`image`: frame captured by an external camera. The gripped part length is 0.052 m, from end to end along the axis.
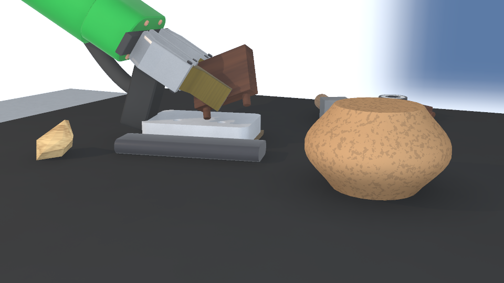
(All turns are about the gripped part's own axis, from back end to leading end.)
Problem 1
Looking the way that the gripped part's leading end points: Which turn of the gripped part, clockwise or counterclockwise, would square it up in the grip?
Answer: Counterclockwise
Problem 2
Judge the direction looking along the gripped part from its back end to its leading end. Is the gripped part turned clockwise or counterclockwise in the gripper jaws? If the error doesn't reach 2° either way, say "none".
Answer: Clockwise
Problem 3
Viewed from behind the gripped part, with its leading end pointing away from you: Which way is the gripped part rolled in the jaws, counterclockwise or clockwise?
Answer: Clockwise
